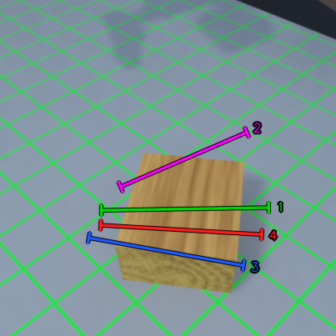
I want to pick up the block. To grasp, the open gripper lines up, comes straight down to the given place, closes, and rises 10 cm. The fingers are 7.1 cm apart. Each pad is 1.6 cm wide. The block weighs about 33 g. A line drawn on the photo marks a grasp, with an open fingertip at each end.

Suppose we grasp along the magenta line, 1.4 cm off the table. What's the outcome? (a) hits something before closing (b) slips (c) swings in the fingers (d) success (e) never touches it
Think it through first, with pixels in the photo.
Open fingertips: [120, 186] and [246, 132]
Way in: clear.
The fingers overlap it by 1.0 cm from their tips.
They meet a corner or a slope.
That's too steep for friction to hold.
Answer: b
